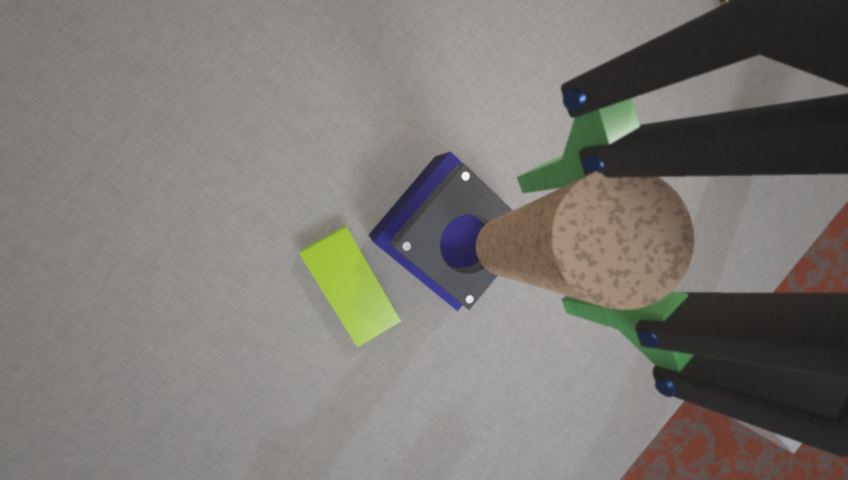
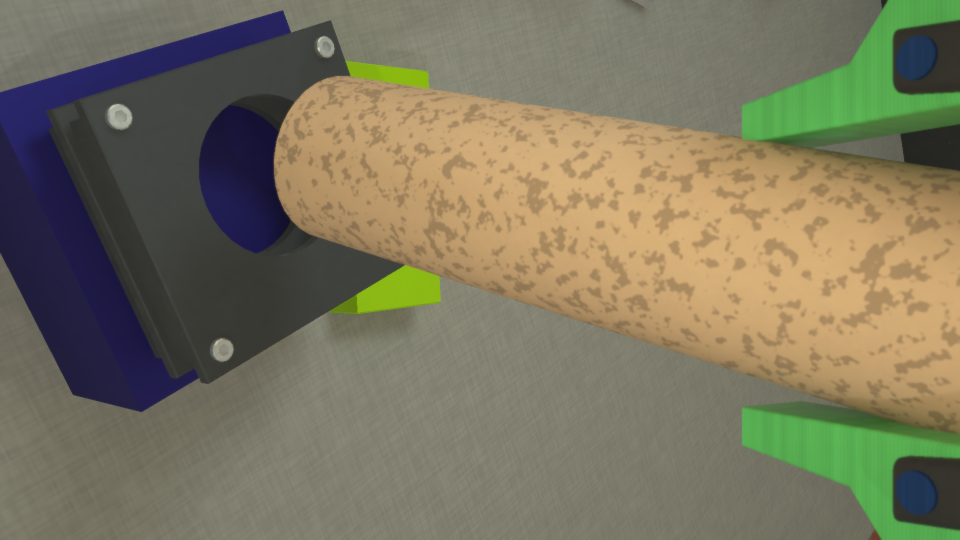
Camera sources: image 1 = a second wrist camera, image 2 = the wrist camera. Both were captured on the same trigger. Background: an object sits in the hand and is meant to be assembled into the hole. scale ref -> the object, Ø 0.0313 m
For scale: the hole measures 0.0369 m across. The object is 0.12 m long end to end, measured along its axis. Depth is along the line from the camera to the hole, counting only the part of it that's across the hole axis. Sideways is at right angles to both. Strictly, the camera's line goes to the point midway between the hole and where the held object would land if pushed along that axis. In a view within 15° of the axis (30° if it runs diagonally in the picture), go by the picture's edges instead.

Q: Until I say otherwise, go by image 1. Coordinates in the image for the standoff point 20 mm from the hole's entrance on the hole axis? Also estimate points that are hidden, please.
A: (480, 249)
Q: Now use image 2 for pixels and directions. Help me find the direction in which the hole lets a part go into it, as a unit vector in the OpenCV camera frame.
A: [-0.72, 0.00, 0.70]
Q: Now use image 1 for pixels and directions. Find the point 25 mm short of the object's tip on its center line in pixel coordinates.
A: (517, 245)
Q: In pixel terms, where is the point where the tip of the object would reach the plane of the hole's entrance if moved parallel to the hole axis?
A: (480, 237)
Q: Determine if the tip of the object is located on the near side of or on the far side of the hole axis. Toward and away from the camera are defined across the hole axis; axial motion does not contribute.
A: Far side
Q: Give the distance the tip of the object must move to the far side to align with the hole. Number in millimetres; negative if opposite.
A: -5.6
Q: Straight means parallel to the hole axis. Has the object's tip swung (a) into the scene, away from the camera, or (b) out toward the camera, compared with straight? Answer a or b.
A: a
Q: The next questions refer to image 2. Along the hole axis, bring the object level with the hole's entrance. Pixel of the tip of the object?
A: (241, 173)
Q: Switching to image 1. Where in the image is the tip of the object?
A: (505, 246)
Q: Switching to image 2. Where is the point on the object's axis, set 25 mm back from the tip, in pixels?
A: (436, 181)
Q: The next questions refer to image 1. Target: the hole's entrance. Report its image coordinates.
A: (469, 244)
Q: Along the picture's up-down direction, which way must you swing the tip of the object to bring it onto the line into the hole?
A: Upward
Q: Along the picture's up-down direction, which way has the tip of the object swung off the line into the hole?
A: Downward
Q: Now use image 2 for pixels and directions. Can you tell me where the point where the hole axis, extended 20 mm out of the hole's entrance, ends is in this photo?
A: (325, 168)
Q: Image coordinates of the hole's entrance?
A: (274, 175)
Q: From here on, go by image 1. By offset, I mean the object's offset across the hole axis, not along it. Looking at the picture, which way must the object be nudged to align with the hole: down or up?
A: Down
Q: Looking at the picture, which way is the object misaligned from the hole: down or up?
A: Up
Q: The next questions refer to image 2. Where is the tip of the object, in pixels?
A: (339, 158)
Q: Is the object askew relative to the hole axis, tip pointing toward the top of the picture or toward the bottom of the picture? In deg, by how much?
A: 15 degrees up
